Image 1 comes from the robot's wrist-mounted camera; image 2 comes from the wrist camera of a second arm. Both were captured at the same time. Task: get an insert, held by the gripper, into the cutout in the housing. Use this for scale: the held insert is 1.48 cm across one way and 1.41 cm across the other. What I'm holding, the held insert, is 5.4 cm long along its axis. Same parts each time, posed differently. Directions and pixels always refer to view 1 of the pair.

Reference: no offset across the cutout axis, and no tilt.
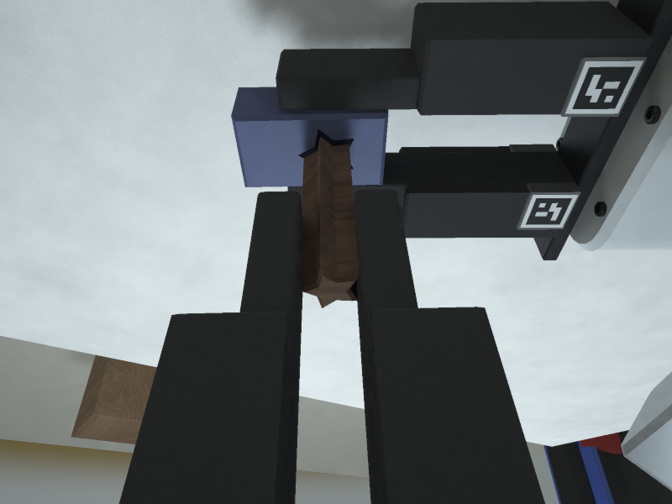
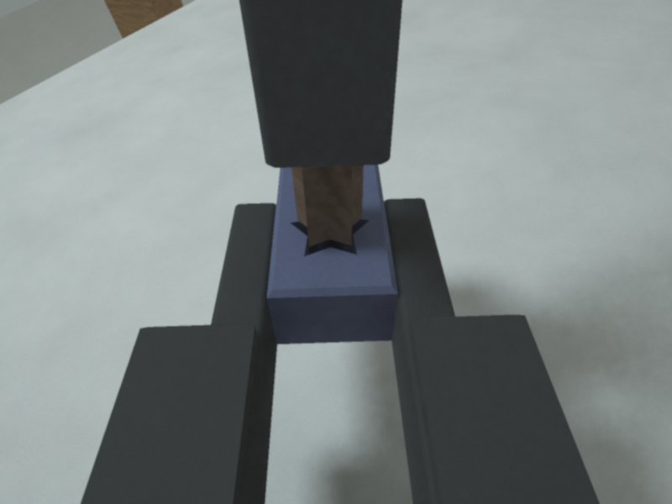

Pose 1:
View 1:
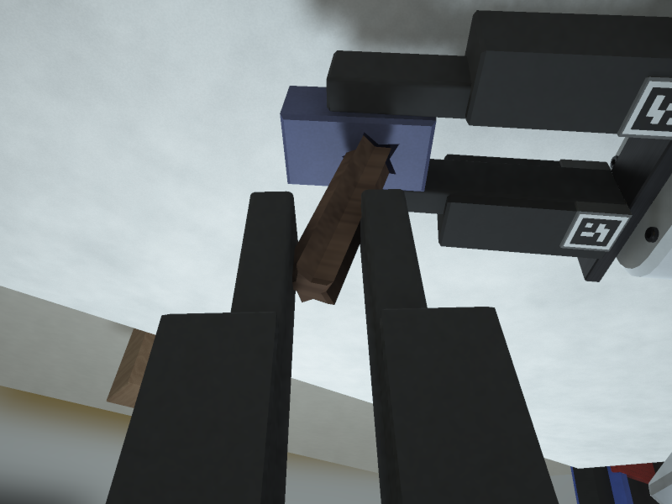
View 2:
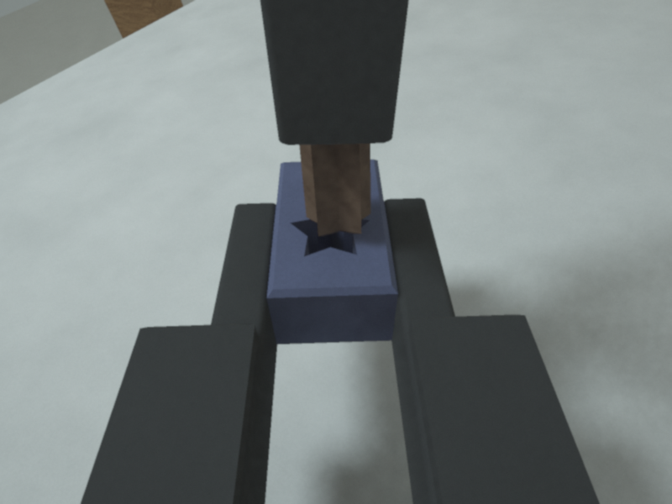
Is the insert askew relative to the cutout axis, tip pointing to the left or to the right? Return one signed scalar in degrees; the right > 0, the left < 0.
13.3
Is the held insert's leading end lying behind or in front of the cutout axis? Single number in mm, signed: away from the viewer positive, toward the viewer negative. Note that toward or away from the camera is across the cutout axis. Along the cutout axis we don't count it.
-2.1
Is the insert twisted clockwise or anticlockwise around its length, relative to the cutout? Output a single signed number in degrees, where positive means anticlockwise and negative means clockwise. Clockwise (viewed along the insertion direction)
0.5
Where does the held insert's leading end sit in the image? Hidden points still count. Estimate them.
[371, 155]

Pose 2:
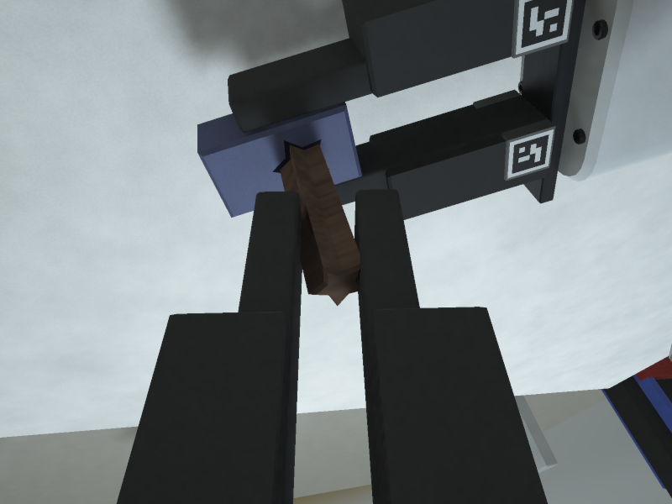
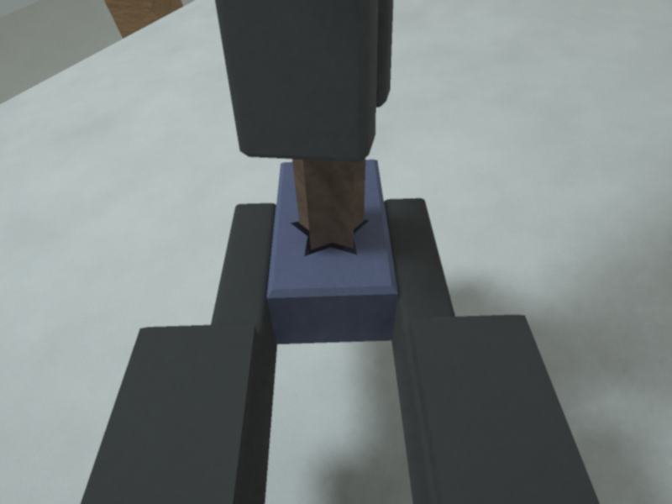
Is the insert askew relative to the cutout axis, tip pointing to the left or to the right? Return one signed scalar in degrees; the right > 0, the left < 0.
0.1
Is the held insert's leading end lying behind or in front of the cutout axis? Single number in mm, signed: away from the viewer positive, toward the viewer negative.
-0.4
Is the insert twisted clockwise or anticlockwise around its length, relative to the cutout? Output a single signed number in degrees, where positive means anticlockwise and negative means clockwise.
0.0
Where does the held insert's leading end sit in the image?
[303, 161]
